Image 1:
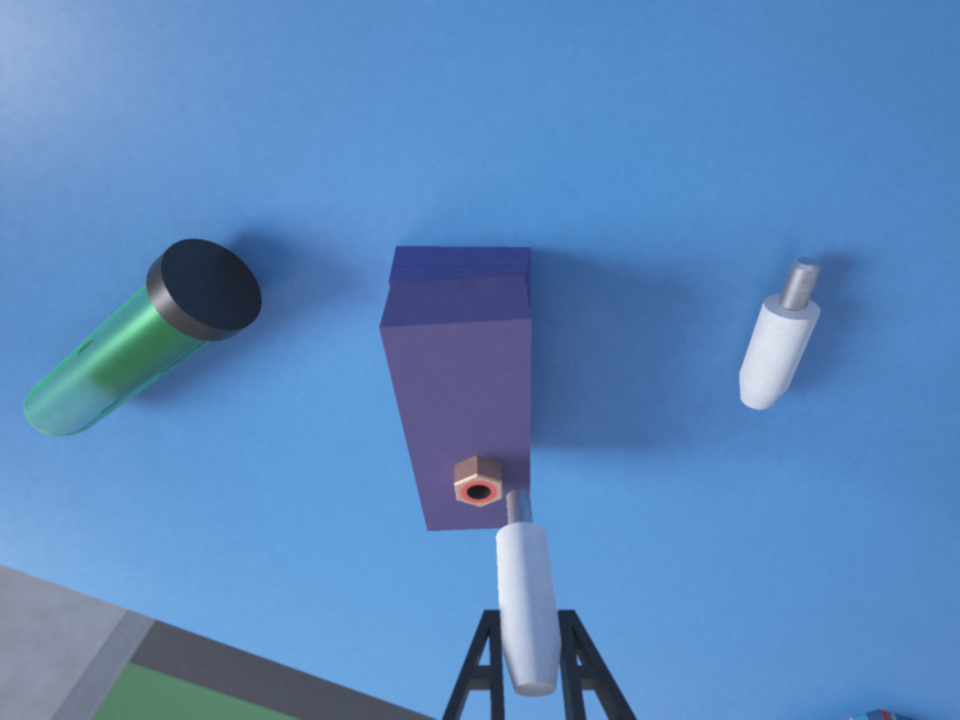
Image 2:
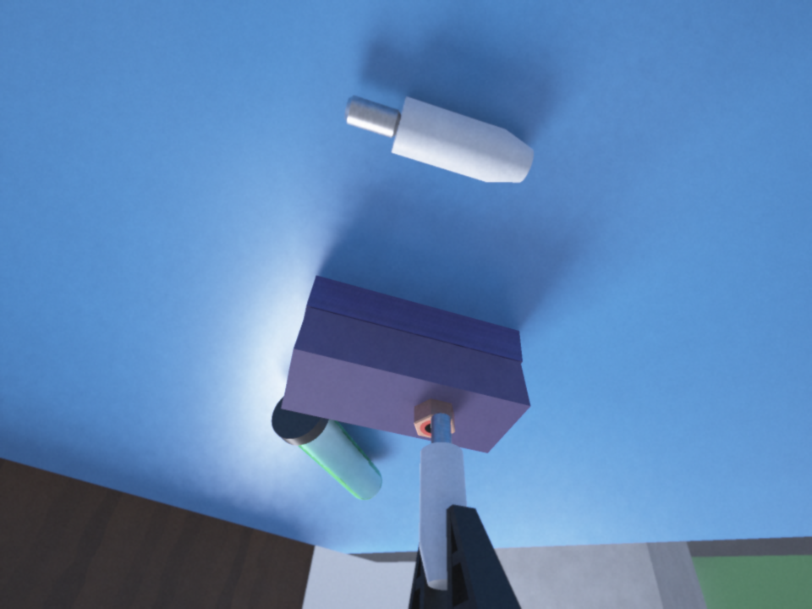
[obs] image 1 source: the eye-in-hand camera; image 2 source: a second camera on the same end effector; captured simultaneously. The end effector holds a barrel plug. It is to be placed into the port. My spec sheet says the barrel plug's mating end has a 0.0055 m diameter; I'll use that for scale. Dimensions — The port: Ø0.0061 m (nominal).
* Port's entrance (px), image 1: (478, 492)
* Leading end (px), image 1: (518, 493)
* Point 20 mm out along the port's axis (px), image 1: (479, 572)
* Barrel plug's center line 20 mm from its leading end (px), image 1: (525, 577)
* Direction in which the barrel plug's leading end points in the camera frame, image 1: [0.00, -0.63, 0.78]
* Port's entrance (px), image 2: (434, 428)
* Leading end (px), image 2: (440, 416)
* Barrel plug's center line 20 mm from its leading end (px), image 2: (442, 488)
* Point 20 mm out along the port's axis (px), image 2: (435, 496)
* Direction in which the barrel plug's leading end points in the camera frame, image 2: [0.05, -0.65, 0.75]
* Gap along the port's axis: 2.2 mm
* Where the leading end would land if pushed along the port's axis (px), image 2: (440, 409)
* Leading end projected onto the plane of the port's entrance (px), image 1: (517, 485)
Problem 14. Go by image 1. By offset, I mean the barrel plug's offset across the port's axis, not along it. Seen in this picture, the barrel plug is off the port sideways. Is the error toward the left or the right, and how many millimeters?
Toward the right, 9.3 mm
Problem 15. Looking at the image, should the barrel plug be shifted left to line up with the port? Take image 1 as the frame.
Yes
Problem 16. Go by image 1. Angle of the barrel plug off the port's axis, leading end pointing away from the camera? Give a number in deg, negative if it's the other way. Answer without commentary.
0.0
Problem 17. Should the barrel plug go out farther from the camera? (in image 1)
Yes
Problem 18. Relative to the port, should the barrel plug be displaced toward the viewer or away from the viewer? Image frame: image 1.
Away from the viewer
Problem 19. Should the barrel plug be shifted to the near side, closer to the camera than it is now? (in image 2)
No
